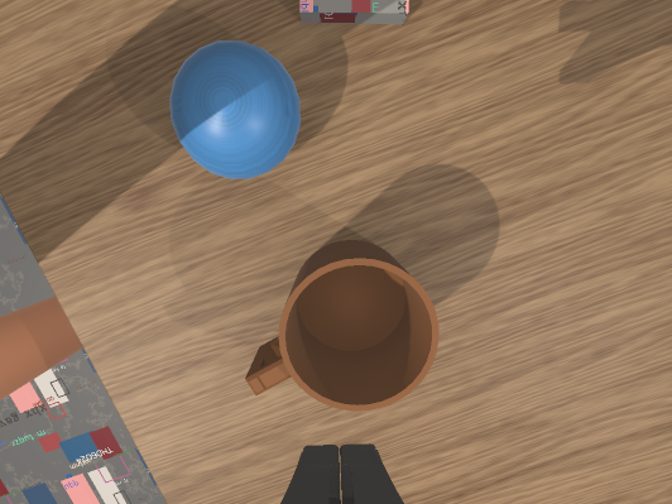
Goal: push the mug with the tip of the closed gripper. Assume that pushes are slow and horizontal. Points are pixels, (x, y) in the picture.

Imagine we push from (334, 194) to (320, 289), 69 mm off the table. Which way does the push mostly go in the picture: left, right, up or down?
down

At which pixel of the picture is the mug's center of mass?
(345, 316)

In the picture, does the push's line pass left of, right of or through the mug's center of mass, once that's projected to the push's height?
Left of it

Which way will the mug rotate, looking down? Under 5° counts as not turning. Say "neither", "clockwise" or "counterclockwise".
counterclockwise
